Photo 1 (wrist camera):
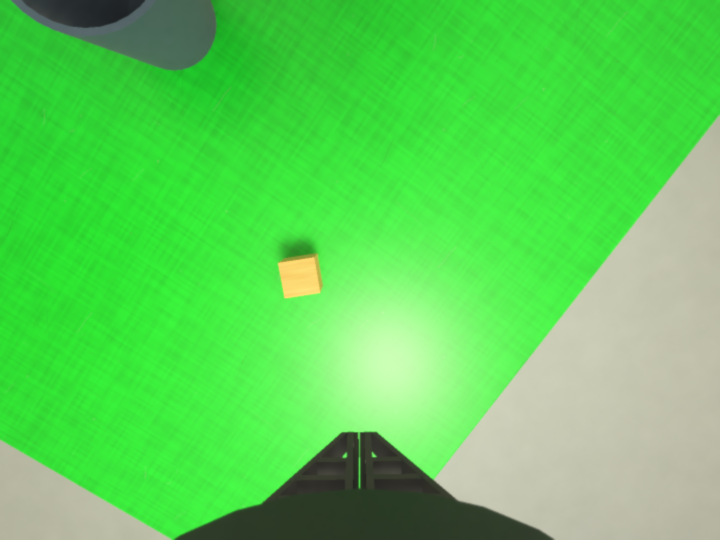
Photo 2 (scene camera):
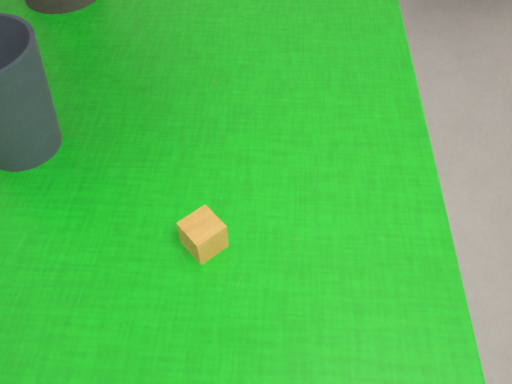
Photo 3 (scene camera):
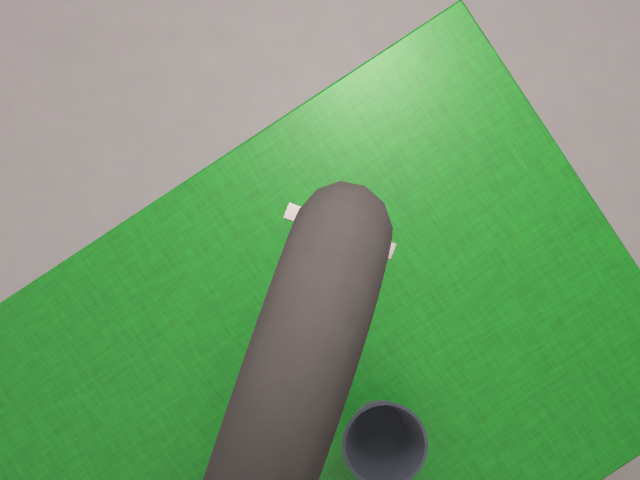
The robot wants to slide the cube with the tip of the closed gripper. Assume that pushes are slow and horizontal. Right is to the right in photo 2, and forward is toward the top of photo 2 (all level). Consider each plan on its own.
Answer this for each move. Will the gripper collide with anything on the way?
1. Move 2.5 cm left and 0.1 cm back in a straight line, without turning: No
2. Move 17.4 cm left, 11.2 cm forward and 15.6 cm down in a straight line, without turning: Yes
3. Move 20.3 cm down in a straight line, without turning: No
